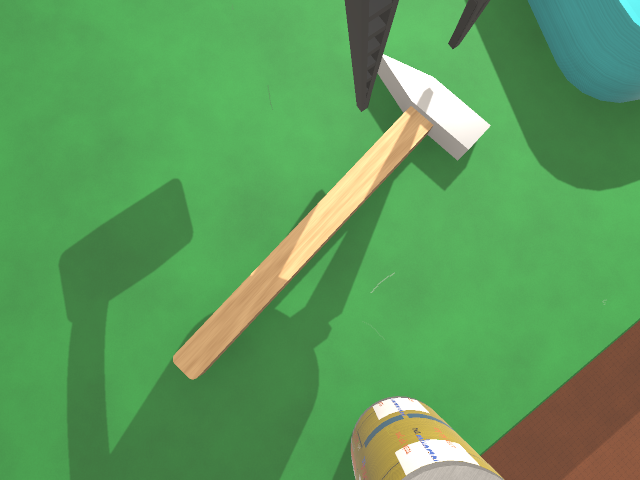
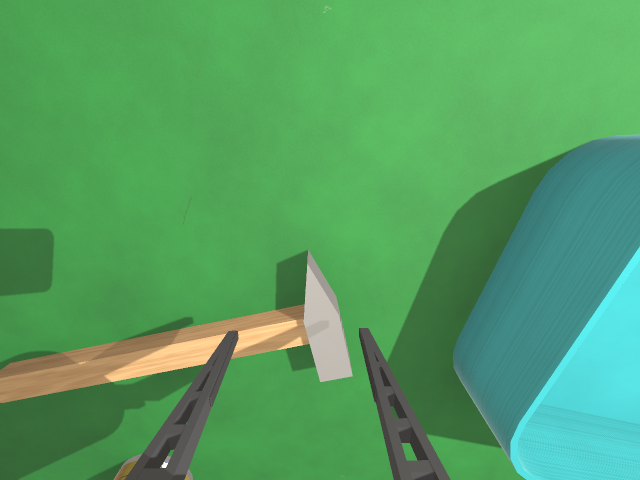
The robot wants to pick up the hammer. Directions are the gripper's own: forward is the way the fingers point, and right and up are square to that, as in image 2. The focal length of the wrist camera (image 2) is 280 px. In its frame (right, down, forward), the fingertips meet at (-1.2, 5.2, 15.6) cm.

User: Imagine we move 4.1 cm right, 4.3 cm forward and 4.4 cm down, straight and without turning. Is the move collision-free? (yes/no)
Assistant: no

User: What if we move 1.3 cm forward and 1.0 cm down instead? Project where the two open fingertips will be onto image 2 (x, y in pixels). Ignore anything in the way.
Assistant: (245, 334) and (354, 331)

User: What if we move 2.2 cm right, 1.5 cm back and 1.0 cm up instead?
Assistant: (273, 337) and (408, 334)

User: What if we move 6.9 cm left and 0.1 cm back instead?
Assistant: (111, 338) and (234, 335)

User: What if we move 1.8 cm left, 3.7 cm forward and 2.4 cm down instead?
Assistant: (230, 329) and (324, 327)
